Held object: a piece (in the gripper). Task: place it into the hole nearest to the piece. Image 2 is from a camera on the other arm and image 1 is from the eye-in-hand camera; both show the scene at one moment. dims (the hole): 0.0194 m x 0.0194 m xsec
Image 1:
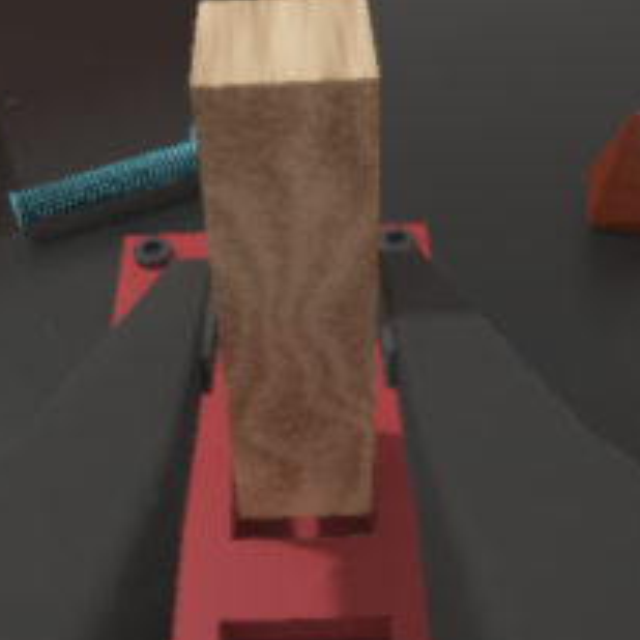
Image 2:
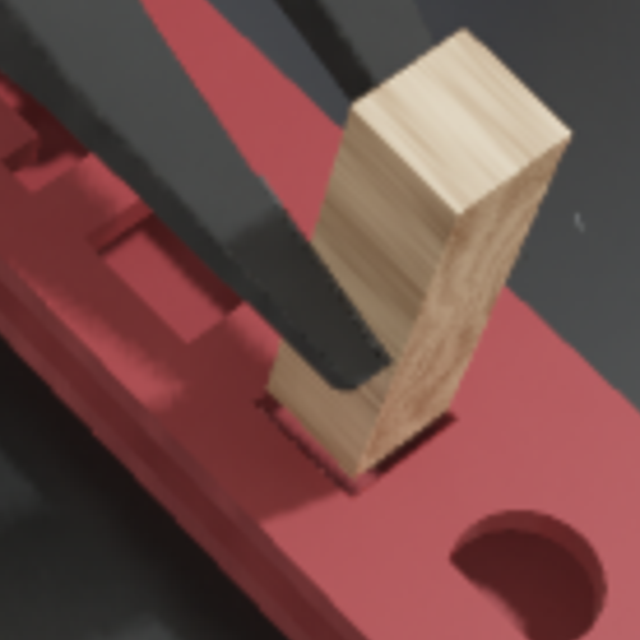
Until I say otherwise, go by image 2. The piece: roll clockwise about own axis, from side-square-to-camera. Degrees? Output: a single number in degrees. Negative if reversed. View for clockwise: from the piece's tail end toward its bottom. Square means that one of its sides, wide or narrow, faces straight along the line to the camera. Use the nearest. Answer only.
30
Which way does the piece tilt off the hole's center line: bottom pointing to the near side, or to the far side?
far side
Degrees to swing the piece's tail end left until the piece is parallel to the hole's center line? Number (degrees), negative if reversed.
3
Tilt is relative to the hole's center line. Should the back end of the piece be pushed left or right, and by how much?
Left, 3°
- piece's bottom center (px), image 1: (304, 465)
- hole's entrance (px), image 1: (303, 478)
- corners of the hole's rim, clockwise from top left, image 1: (236, 427), (368, 422), (376, 533), (233, 538)
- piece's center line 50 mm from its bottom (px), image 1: (290, 168)
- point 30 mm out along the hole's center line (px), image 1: (297, 333)
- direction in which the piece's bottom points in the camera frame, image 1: [0.09, 0.78, 0.61]
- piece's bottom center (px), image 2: (357, 398)
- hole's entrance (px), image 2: (355, 409)
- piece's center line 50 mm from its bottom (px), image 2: (432, 198)
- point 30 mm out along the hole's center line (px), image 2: (388, 290)
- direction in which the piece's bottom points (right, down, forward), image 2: [-0.06, 0.40, 0.92]
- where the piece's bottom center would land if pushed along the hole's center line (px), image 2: (354, 410)
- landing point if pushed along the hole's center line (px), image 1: (305, 478)
